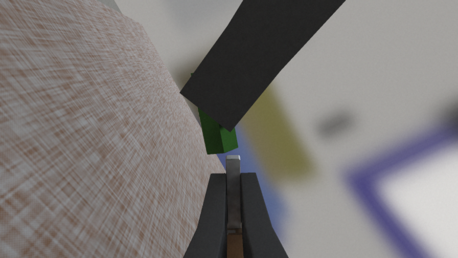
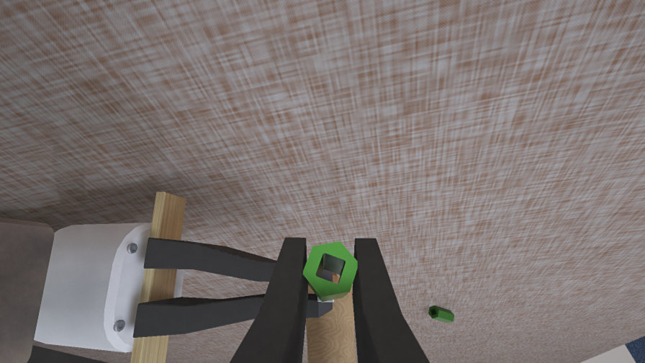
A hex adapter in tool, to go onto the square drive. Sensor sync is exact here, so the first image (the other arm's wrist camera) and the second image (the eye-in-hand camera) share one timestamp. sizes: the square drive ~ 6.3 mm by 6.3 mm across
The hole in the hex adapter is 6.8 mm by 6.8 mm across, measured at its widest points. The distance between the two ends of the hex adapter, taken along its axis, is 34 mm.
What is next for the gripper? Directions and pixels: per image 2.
Swing the hex adapter's back end 9° down in the image, pivoting on its leading end. Turn it 19° counterclockwise, as seen from its back end. Shift the hex adapter 1 mm left and 5 mm down in the image. Then slide it straight on.
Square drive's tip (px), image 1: (232, 156)
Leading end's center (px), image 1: (221, 149)
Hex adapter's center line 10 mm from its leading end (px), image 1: (217, 127)
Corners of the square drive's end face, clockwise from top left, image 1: (226, 155), (238, 154), (239, 158), (226, 158)
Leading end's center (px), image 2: (328, 280)
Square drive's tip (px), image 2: (325, 293)
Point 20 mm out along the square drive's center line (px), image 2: (324, 299)
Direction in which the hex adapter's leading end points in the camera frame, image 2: [0.00, 0.40, 0.92]
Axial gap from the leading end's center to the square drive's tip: 3 mm
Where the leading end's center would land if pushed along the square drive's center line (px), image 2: (329, 280)
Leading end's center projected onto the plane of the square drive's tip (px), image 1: (222, 156)
